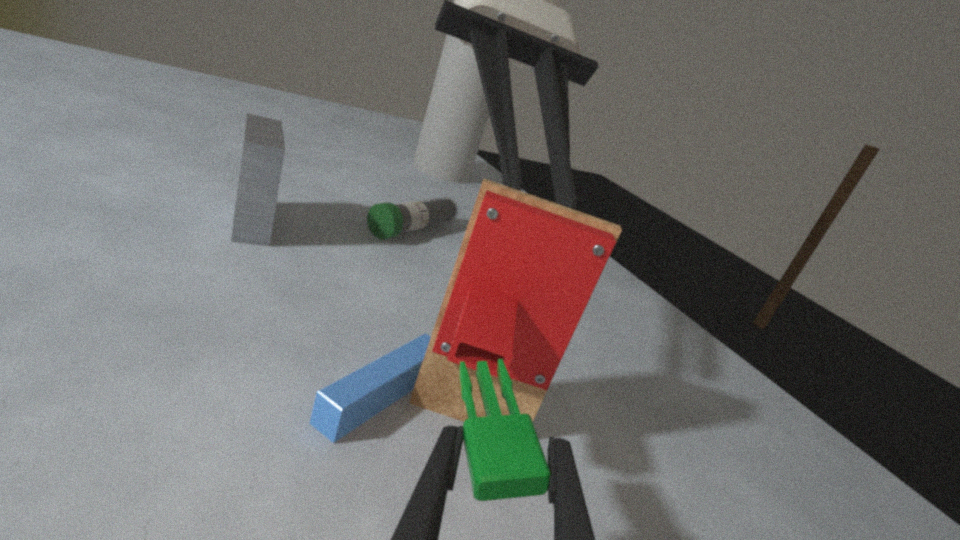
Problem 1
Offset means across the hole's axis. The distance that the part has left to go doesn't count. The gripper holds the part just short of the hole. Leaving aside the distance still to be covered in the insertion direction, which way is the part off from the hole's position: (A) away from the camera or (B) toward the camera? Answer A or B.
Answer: B
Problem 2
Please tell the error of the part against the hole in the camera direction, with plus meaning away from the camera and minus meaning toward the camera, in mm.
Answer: -1.3 mm
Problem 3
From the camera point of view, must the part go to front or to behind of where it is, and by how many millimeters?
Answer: To behind, 1.3 mm
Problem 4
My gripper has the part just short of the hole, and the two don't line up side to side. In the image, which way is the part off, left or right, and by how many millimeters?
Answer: Right, 1.1 mm
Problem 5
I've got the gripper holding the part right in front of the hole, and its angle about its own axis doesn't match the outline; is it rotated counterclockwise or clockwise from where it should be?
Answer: It's rotated 15° counterclockwise from where it should be.
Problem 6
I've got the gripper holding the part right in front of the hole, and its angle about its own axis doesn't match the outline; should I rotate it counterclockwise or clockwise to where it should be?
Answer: Rotate it 15° clockwise.
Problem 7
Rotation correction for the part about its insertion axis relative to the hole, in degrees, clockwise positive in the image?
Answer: +15
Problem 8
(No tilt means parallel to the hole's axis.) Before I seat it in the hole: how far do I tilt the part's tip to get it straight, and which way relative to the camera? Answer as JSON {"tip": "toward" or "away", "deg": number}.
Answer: {"tip": "away", "deg": 2}
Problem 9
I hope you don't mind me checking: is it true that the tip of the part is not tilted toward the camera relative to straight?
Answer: No
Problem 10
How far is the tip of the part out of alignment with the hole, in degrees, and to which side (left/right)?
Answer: 16 degrees, left
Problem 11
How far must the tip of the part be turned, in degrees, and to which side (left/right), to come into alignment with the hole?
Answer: 16 degrees, right
